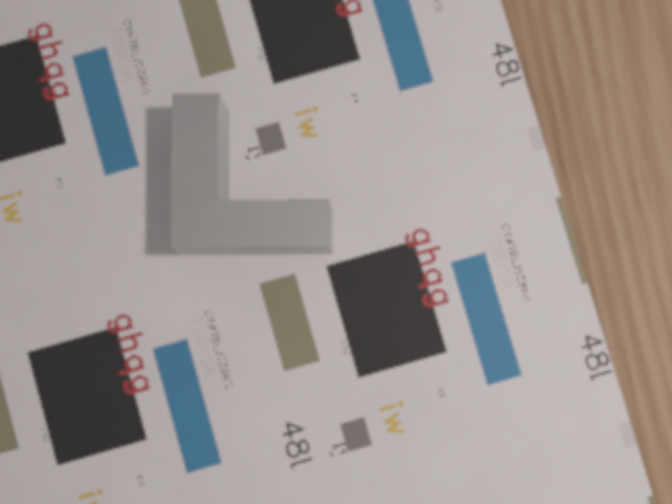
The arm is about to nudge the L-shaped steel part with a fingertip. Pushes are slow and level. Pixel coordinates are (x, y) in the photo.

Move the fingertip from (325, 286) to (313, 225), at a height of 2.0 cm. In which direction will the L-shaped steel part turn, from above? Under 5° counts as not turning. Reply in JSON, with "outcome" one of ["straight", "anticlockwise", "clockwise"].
{"outcome": "anticlockwise"}

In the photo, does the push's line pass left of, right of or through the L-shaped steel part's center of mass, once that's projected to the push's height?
Right of it

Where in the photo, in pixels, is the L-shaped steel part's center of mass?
(233, 197)

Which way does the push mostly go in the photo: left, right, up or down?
up
